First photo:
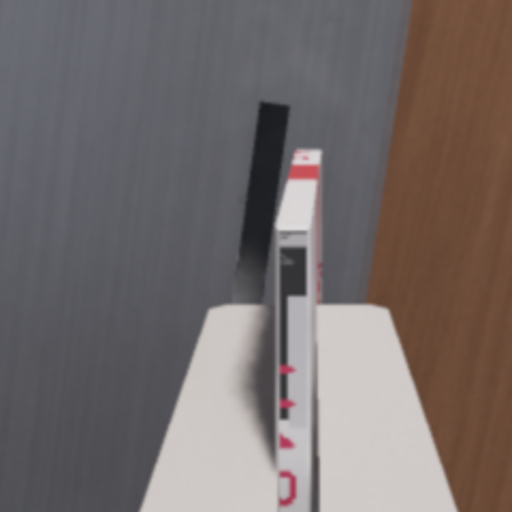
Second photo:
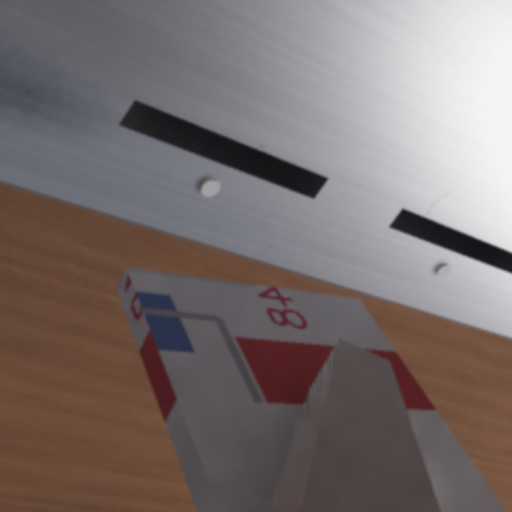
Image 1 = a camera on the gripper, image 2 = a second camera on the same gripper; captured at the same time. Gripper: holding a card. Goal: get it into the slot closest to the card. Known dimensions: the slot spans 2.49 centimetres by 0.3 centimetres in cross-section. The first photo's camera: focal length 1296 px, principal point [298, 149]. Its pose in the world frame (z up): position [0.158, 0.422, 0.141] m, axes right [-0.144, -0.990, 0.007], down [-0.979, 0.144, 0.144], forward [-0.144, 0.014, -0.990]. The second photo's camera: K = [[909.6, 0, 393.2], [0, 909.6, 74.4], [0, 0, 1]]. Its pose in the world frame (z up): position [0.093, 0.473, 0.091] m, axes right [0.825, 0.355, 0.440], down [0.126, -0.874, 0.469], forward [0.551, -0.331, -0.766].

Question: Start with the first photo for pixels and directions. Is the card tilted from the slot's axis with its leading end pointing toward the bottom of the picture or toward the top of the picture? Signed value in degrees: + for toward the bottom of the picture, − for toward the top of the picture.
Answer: 0
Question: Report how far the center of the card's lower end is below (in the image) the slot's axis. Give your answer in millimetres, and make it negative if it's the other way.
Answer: +2
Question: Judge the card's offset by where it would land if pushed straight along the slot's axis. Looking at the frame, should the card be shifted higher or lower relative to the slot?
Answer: Higher
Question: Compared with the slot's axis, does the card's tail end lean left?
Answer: yes
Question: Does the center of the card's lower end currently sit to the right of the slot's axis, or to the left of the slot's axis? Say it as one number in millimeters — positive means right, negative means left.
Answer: +5
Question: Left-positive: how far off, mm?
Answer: -5 mm
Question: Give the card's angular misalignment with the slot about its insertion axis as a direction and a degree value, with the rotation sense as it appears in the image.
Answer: anticlockwise 8 deg
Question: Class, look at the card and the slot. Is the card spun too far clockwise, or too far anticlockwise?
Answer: anticlockwise
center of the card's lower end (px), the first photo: [308, 287]
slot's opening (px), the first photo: [257, 227]
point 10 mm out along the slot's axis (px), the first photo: [254, 249]
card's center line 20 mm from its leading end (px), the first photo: [300, 357]
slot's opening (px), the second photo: [232, 153]
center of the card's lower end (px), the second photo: [247, 292]
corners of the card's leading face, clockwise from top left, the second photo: [125, 265], [358, 297], [349, 314], [115, 287]
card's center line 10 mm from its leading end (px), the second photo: [288, 368]
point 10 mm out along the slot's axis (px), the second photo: [264, 210]
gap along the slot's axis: 16 mm
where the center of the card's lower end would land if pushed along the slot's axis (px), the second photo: [196, 188]
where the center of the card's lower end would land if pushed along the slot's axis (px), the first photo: [306, 245]
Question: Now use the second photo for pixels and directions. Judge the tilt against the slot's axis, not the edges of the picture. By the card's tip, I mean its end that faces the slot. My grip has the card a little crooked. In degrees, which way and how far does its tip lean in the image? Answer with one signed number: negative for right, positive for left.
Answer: 2°
